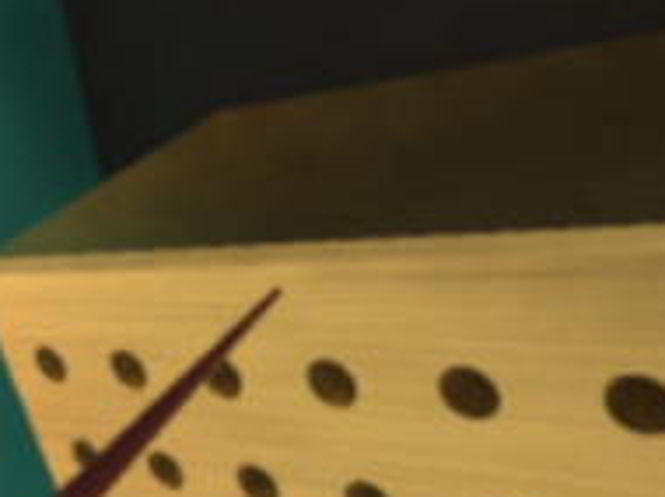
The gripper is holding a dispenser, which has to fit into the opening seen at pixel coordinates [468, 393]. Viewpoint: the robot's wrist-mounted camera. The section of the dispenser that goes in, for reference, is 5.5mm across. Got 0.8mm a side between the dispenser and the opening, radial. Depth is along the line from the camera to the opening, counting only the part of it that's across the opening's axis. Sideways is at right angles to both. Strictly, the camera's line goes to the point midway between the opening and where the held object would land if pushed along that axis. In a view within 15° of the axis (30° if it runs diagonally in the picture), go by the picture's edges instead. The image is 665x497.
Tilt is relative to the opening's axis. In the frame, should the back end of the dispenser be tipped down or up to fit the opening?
up

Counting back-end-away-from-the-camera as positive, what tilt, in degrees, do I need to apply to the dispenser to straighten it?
-10 degrees

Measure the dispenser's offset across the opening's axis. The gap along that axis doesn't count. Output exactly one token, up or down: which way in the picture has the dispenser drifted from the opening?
up

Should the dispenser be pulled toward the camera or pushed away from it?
pulled

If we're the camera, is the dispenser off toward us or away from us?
away from us

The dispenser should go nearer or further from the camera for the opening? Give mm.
Nearer, 6.7 mm.
